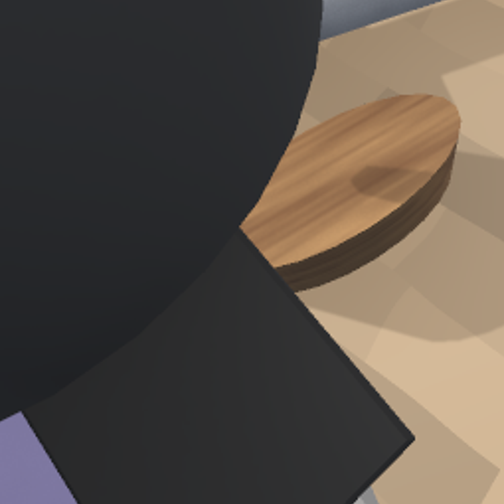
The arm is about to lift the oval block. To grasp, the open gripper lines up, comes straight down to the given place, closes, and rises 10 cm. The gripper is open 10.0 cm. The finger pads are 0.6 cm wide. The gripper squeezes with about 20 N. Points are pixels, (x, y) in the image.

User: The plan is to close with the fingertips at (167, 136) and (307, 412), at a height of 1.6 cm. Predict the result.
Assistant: It slips out as the fingers close.
